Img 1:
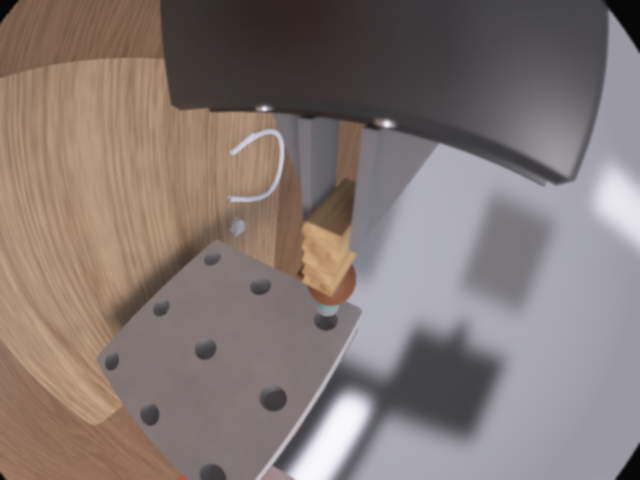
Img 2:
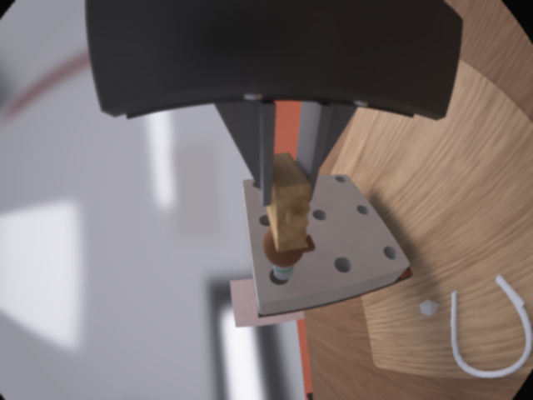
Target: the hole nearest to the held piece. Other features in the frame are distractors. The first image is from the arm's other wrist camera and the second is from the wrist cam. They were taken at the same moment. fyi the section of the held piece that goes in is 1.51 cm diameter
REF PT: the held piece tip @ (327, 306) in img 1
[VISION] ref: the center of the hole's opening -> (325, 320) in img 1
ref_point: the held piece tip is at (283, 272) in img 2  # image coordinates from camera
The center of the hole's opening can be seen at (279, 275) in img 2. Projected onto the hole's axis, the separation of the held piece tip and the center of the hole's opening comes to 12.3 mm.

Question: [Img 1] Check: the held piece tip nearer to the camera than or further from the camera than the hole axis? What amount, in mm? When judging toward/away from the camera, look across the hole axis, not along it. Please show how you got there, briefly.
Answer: Img 1: tip at (327, 306), hole at (325, 320)
Img 2: tip at (283, 272), hole at (279, 275)
Let g be the gap along the axis, d the offset away from img 1's camera, and s the offset to the right in img 1
s ≈ 0.0 mm
In img 1 it looks 9.3 mm out along the axis: 0.47 g + 0.88 d = 9.3
In img 2 it looks 3.5 mm out along the axis: 0.49 g - 0.63 d - 0.6 s = 3.5
Solving: g = 12.3 mm, d = 4.0 mm
So: 4.0 mm further

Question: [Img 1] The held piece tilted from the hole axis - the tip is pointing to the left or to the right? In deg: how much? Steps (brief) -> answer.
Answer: Tip at (327, 306)
50 mm back along its center line: (334, 262)
If it were straight, that would be at (330, 256)
The difference has a component of 4.2 px to the right
At about 1.94 px/mm, that's 4.2 / 1.94 = 2.2 mm
Its tail end leans asin(2.2 / 50) = 3° that way, so its tip points to the left
So: 3° left

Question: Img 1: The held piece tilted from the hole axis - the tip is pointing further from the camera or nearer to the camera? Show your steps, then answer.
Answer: If it were straight, the held piece would be seen about 31° from end-on
It's seen about 27° from end-on
Its tail end leans 31 - 27 = 4° nearer to the camera, so its tip points further from the camera
So: Further
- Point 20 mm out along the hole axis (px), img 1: (327, 305)
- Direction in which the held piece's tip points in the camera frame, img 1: [-0.02, 0.65, 0.76]
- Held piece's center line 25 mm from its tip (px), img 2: (284, 252)
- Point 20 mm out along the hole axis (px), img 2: (281, 263)
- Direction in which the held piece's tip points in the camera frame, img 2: [0.09, 0.78, 0.62]
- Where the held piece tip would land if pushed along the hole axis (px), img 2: (282, 279)
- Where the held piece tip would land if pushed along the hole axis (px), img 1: (326, 315)
